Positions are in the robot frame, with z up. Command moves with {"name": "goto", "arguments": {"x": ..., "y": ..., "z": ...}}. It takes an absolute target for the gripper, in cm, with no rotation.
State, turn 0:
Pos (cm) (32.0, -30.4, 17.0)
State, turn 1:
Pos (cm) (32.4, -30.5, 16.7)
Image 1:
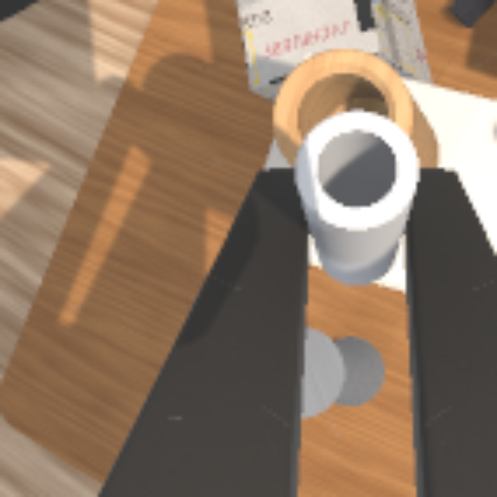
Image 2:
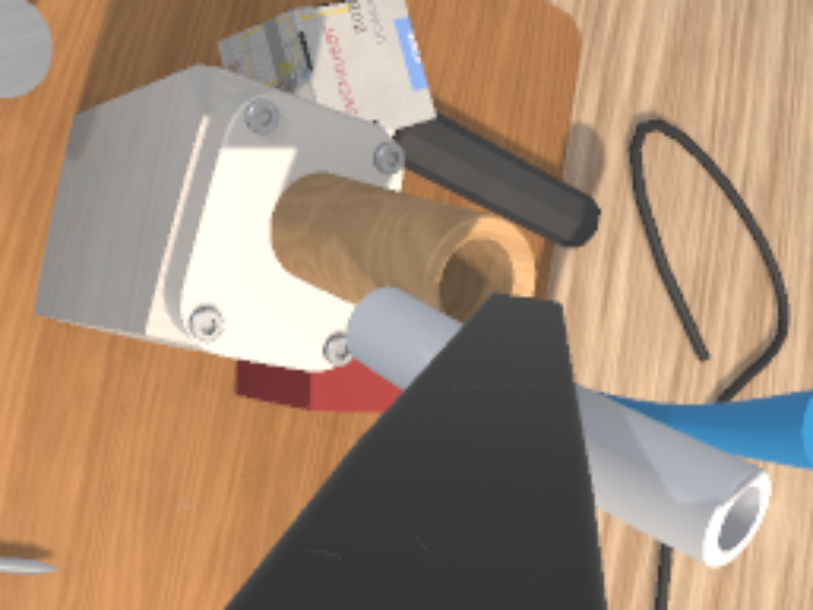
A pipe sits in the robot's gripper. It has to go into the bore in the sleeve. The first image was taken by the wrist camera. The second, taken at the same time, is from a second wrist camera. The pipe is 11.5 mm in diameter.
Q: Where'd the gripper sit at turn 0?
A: (32.0, -30.4, 17.0)

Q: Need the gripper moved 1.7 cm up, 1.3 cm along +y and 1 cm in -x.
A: {"name": "goto", "arguments": {"x": 31.4, "y": -29.2, "z": 18.4}}
